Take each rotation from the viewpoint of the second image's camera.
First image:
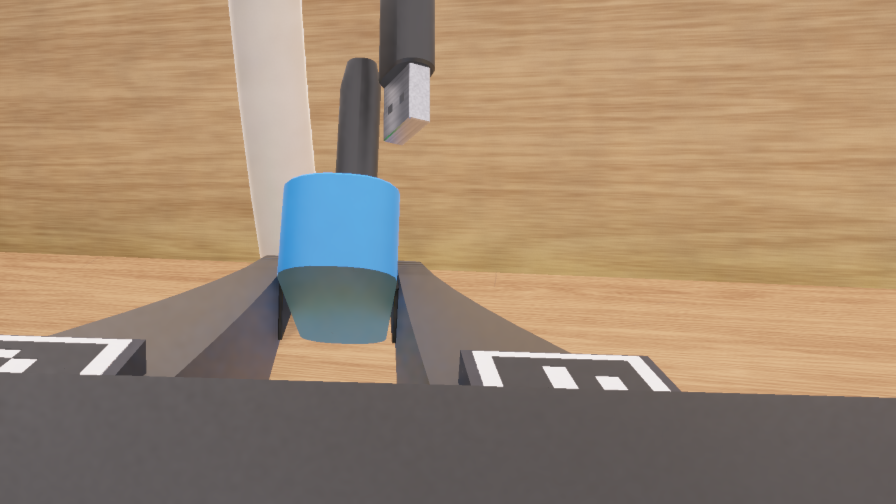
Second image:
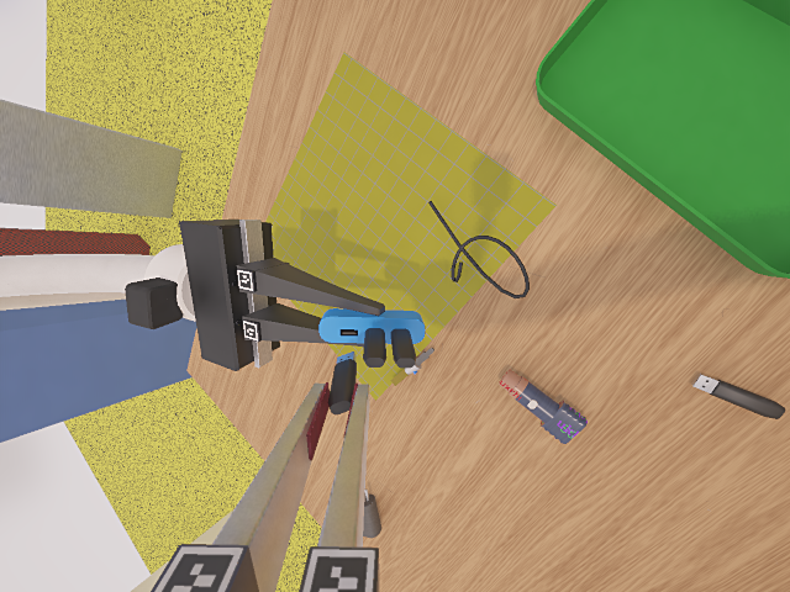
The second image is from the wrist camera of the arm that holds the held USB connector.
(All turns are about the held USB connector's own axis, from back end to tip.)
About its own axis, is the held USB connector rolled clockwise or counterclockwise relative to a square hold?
counterclockwise

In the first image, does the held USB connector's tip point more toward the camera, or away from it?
toward
